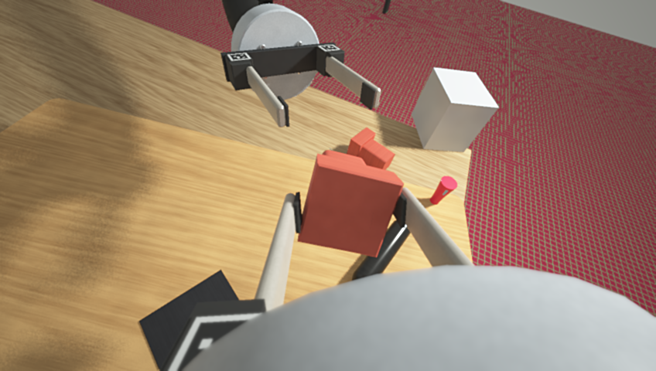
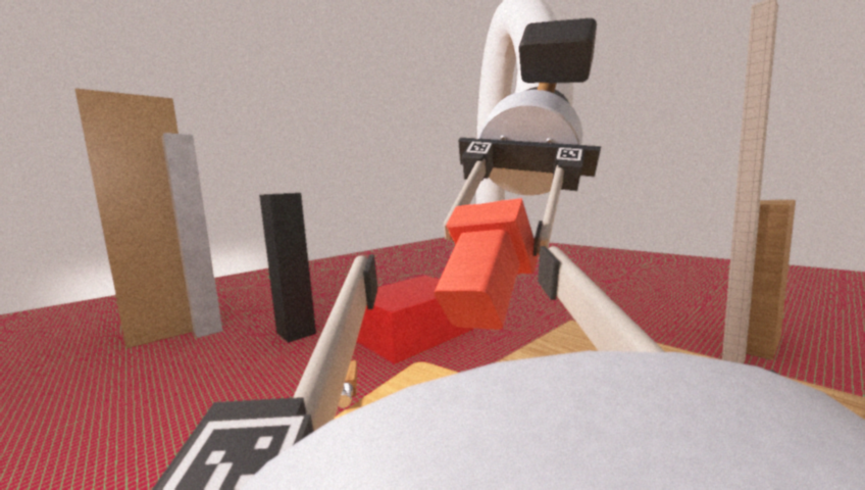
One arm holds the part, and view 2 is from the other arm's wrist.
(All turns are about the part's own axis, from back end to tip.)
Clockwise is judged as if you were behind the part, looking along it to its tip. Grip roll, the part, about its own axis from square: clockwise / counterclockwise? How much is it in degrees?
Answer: clockwise, 17 deg
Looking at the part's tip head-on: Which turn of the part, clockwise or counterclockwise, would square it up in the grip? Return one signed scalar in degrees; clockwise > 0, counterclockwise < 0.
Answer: 17
